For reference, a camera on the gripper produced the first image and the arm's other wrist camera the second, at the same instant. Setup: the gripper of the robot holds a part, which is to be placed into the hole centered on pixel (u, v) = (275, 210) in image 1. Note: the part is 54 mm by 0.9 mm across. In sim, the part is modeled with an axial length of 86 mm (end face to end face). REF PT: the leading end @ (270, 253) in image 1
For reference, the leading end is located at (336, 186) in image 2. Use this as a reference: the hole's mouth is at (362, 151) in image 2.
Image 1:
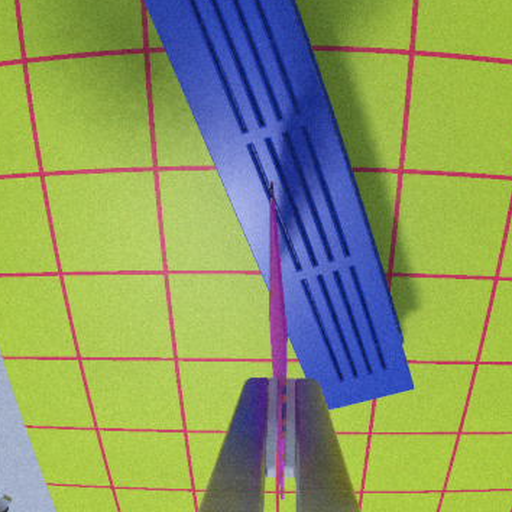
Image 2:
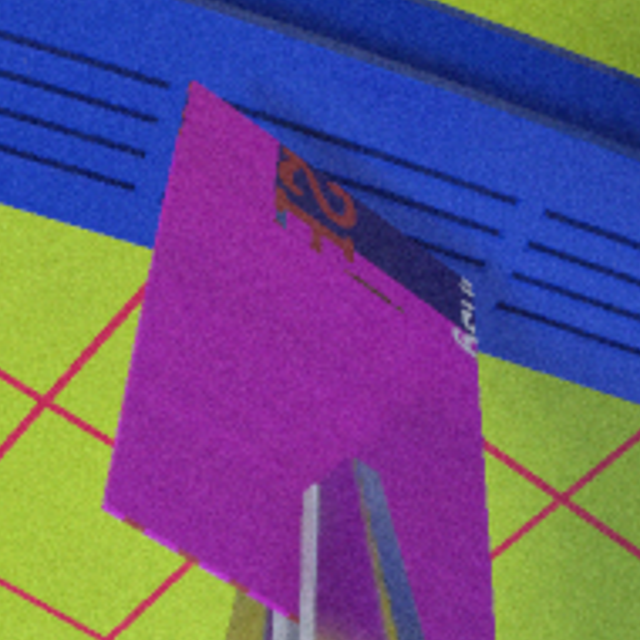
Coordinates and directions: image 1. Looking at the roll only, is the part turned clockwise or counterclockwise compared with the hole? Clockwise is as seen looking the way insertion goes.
Clockwise
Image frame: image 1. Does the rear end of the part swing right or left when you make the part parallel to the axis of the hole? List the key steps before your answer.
Leading end at (270, 253)
50 mm back along its center line: (277, 339)
If it were straight, that would be at (266, 341)
The difference has a component of 10.8 px right
At about 3.54 px/mm, that's 10.8 / 3.54 = 3.1 mm
Its rear end leans asin(3.1 / 50) = 4° that way, so its leading end points left
Final answer: Left
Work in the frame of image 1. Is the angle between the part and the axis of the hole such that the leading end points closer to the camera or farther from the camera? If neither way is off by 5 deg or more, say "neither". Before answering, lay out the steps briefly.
If it were straight, the part would be seen about 30° from end-on
It's seen about 29° from end-on
Its rear end leans 30 - 29 = 1° closer to the camera, so its leading end points farther from the camera
Final answer: neither
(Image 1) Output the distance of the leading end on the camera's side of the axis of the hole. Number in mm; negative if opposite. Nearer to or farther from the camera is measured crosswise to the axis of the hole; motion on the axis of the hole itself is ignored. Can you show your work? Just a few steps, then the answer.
Image 1: leading end at (270, 253), hole at (275, 210)
Image 2: leading end at (336, 186), hole at (362, 151)
Let g be the gap along the axis, d the offset away from image 1's camera, and s the offset to the right in image 1
s ≈ -1.0 mm
In image 1 it looks 15.1 mm out along the axis: 0.44 g + 0.9 d = 15.1
In image 2 it looks 5.0 mm out along the axis: 0.46 g - 0.63 d + 0.63 s = 5.0
Solving: g = 21.1 mm, d = 6.5 mm
Final answer: -6.5
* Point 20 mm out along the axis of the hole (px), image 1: (274, 235)
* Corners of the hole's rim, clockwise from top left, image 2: (208, 97), (512, 199), (509, 205), (206, 104)
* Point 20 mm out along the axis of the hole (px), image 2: (364, 213)
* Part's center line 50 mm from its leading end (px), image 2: (326, 407)
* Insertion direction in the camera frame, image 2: [0.00, -0.64, 0.77]
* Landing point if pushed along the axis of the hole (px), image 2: (336, 122)
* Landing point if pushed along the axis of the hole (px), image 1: (272, 225)
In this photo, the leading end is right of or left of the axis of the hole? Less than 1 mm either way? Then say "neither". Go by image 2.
Left
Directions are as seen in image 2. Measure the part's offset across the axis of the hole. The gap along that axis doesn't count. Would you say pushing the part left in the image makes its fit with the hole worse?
Yes
